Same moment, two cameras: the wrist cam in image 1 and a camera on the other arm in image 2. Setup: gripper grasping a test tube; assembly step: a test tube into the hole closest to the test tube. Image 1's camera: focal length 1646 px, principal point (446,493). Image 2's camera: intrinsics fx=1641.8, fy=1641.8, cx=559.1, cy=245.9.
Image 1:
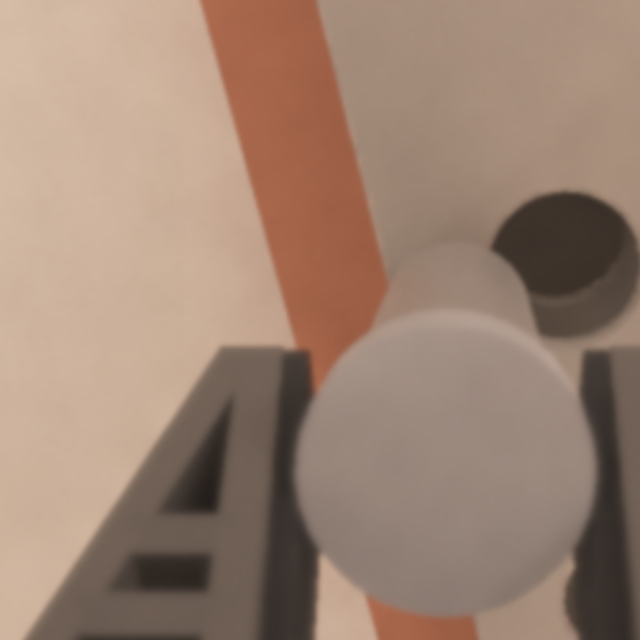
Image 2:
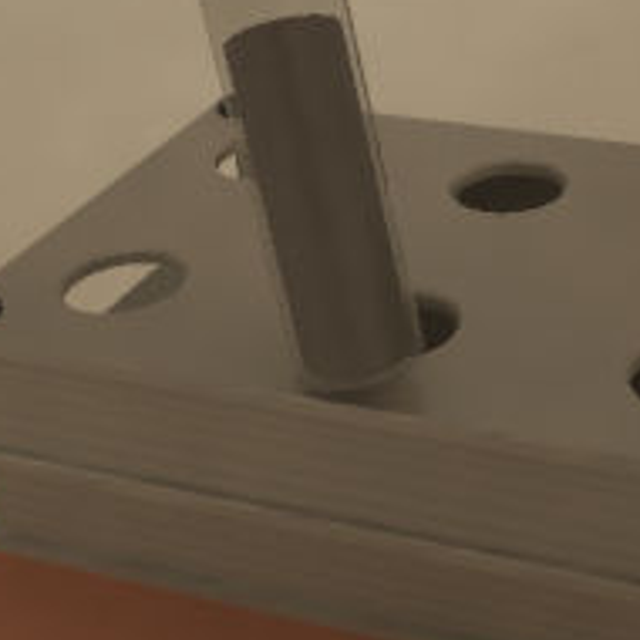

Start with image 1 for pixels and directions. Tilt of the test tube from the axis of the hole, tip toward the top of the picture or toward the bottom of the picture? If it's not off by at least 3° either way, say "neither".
down
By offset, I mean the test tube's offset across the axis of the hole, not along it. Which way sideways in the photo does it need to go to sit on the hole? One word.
right
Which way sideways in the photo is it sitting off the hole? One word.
left
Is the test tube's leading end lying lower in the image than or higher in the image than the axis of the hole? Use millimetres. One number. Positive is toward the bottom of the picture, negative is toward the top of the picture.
4.7
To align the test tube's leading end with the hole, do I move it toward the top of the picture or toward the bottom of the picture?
up
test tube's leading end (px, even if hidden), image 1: (456,314)
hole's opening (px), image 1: (564,269)
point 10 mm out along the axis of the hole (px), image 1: (570,292)
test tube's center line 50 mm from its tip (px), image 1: (450,396)
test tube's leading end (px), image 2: (360,362)
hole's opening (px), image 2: (392,322)
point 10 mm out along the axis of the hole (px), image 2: (385,256)
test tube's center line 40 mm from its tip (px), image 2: (288,59)
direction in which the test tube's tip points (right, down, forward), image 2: [0.16, 0.89, 0.42]
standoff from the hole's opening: 2.0 mm
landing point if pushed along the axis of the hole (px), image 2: (362,375)
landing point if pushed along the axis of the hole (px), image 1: (456,310)
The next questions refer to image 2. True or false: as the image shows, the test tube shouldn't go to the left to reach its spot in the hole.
True
